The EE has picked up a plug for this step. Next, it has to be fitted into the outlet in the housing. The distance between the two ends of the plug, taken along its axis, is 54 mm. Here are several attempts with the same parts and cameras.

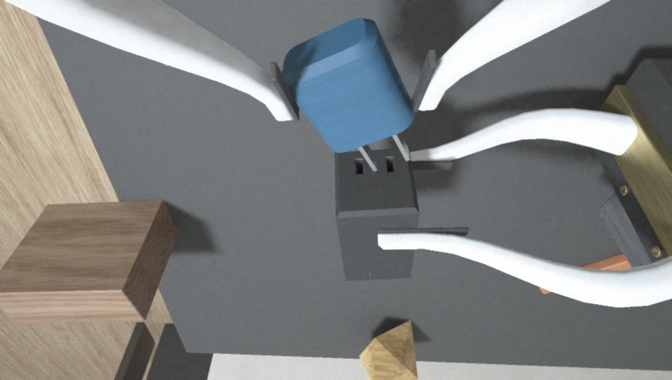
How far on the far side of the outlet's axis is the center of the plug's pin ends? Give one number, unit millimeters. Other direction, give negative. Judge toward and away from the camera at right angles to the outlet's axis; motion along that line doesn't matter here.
-8.7
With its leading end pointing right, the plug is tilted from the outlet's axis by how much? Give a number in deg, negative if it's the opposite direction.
22
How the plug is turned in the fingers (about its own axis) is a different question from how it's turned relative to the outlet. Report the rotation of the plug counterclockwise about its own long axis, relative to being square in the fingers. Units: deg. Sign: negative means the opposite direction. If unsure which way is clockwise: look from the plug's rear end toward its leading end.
0
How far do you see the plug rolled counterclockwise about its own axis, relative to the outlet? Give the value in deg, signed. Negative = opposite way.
0

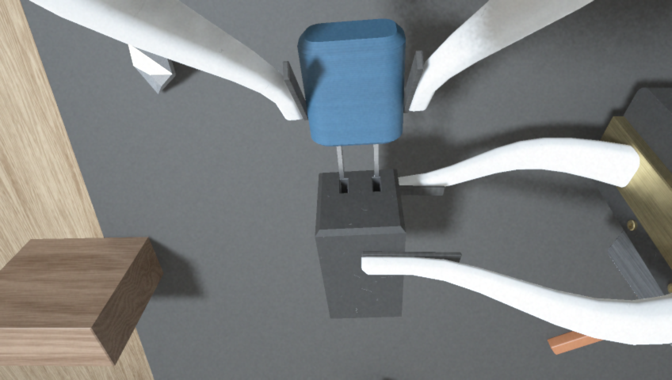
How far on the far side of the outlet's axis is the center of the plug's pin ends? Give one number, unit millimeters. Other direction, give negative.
-2.4
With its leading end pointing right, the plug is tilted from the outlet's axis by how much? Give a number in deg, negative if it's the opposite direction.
0
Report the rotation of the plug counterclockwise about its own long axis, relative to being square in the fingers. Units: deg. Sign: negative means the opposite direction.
-1
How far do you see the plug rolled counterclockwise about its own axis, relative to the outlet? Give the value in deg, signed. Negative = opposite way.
-1

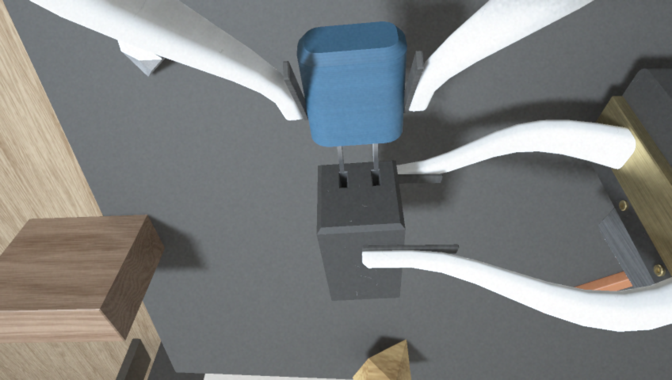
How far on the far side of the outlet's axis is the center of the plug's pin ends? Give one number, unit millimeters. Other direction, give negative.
0.0
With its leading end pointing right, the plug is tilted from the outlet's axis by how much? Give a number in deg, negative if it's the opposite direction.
0
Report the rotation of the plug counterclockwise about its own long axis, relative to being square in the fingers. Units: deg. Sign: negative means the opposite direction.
0
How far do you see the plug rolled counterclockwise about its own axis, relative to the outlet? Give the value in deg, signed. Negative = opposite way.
0
